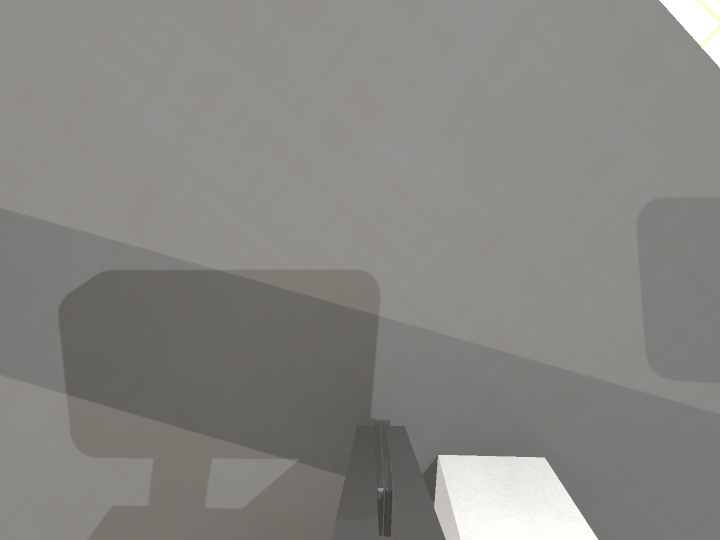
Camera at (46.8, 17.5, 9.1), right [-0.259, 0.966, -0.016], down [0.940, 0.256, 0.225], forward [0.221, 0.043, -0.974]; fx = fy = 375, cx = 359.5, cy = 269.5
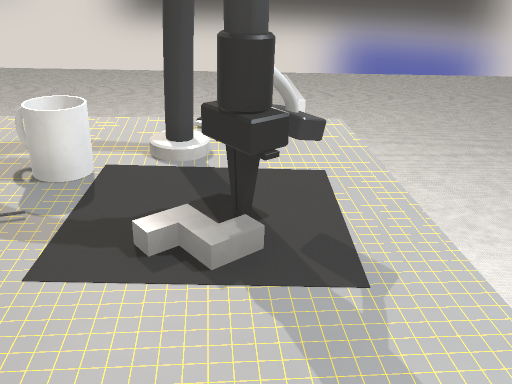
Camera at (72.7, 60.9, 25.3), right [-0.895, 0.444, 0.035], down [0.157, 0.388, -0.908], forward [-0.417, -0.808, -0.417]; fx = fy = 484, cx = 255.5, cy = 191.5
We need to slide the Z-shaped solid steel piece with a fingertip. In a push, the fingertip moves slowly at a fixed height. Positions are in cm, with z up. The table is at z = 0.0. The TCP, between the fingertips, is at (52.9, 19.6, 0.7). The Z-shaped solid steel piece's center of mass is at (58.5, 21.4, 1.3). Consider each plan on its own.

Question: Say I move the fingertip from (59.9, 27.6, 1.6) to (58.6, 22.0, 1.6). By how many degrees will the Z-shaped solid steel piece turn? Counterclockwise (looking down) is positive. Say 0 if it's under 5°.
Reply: 17

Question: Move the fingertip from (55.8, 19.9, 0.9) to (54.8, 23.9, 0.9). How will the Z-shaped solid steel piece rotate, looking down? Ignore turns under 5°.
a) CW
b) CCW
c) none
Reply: a

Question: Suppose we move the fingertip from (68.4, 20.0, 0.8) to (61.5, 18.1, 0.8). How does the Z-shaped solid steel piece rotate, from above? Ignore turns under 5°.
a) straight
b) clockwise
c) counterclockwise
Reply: b
